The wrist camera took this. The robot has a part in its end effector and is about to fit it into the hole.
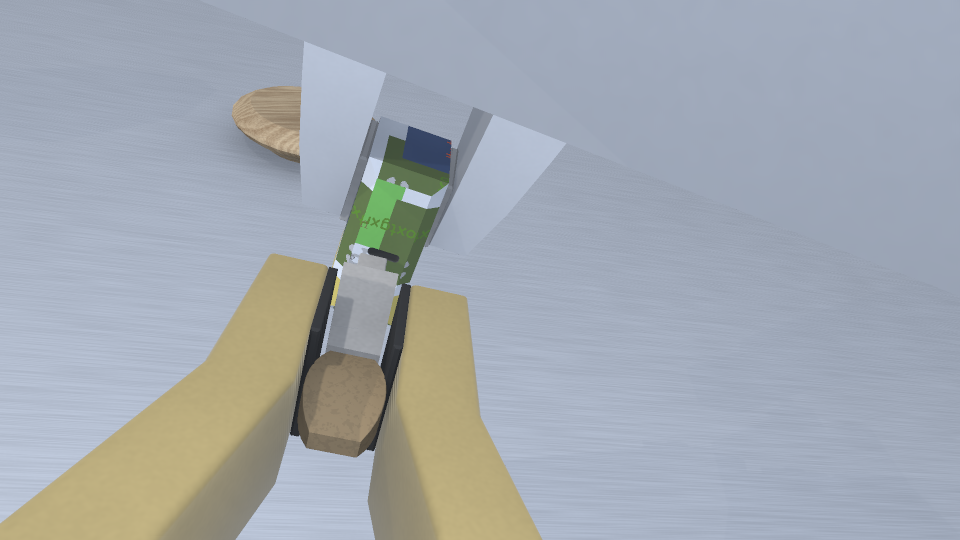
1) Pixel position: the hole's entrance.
(383, 255)
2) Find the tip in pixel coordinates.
(373, 257)
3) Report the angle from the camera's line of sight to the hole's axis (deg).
32°
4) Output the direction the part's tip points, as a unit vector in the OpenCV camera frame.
[0.01, -0.53, 0.85]
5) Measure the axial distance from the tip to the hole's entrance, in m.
0.0018 m
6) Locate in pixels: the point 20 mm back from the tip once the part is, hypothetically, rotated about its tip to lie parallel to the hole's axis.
(358, 325)
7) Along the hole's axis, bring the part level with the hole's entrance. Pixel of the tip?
(374, 252)
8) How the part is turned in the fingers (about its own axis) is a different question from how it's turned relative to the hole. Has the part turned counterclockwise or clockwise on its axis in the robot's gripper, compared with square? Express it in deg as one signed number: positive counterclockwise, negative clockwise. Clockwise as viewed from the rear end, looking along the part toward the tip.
0
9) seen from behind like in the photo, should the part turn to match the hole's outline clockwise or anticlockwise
clockwise
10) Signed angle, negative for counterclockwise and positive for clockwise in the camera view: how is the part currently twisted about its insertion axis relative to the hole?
-6°
